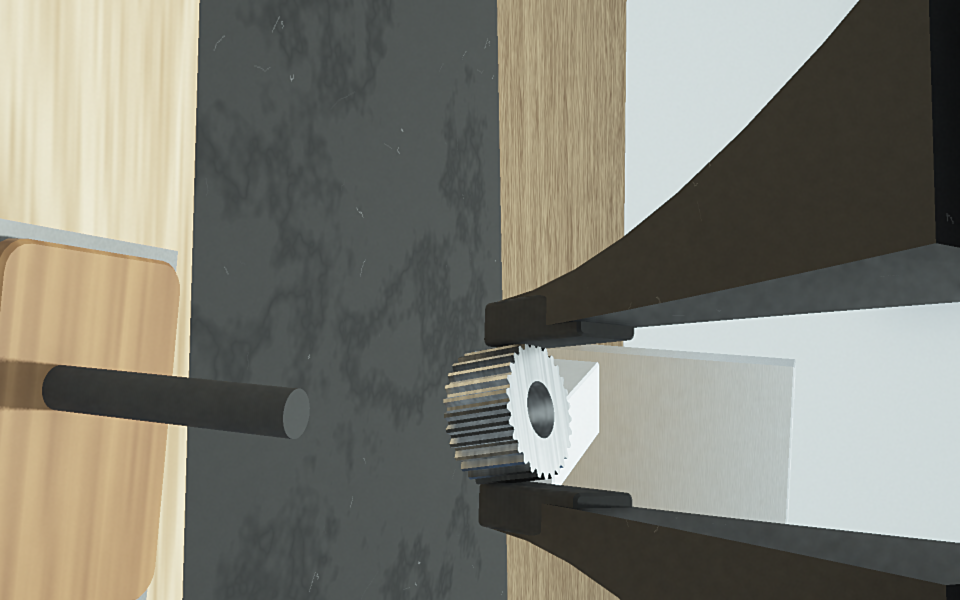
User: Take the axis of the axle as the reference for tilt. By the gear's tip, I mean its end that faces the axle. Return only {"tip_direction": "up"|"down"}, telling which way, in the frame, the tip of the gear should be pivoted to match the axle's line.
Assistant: {"tip_direction": "up"}
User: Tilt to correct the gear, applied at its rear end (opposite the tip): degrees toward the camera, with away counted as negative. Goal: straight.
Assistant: -11.8°
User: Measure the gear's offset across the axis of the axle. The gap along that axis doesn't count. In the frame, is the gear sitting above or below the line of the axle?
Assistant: Above
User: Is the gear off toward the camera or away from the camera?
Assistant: away from the camera
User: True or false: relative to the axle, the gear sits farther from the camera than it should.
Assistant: True
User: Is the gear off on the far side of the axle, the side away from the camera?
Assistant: Yes
